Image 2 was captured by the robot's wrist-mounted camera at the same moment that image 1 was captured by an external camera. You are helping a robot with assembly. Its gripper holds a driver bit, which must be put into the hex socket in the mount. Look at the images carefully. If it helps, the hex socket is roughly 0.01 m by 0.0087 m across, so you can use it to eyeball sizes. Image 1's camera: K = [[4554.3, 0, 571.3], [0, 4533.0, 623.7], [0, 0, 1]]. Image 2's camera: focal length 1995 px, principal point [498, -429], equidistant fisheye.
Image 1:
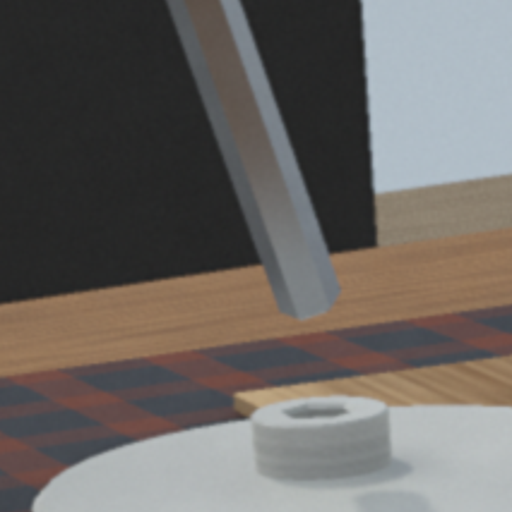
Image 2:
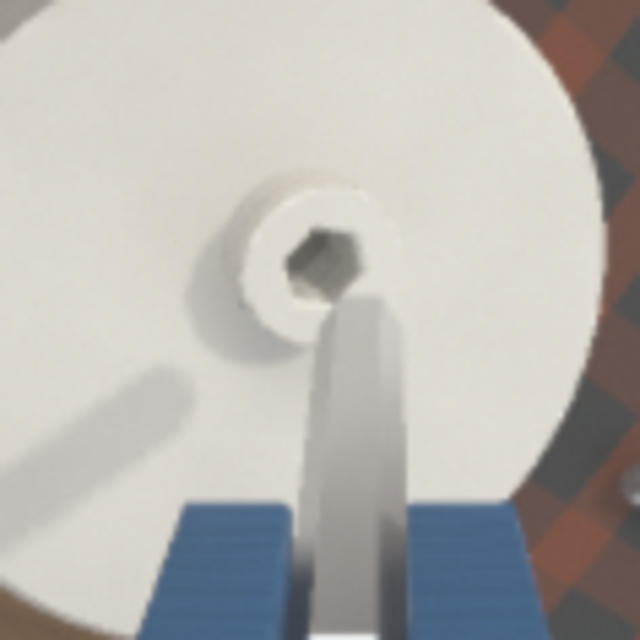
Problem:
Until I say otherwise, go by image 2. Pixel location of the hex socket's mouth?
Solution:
[325, 268]

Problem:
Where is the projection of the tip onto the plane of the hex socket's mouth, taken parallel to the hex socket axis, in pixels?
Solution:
[307, 278]

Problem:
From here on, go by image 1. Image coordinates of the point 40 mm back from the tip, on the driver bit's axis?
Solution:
[224, 61]

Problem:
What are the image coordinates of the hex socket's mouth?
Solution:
[319, 410]

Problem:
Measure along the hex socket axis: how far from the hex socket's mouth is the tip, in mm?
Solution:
16 mm

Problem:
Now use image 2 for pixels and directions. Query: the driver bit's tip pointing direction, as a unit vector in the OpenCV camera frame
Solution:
[-0.05, 0.05, 1.00]

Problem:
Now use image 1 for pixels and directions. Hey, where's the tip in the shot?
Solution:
[311, 304]

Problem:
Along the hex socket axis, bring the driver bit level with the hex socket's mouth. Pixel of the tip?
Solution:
[319, 413]

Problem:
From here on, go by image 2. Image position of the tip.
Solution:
[360, 328]

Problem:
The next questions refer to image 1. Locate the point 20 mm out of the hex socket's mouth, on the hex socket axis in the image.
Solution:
[310, 271]

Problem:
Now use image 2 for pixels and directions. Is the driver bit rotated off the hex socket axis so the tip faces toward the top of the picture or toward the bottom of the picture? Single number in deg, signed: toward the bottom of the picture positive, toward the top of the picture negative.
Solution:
5

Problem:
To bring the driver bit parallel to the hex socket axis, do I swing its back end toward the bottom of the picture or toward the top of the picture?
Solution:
down

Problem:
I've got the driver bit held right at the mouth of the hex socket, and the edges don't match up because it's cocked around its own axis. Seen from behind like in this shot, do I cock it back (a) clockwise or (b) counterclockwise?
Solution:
a

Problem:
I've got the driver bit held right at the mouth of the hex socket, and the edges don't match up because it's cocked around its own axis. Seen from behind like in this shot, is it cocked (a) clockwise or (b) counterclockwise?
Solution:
b

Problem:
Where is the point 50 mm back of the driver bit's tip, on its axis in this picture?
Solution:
[351, 516]

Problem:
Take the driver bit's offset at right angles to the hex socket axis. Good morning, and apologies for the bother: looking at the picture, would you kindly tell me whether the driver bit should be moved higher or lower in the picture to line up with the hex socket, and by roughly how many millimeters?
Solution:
Higher, by 1 mm

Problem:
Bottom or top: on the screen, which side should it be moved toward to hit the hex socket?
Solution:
top

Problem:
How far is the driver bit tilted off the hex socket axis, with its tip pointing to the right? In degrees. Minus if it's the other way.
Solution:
23

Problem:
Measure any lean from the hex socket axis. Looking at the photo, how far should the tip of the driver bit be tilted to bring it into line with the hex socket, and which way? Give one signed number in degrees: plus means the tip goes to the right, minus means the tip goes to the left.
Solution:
-23°

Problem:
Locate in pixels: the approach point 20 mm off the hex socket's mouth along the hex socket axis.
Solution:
[394, 332]

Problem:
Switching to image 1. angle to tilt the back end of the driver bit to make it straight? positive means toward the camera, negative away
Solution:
-19°
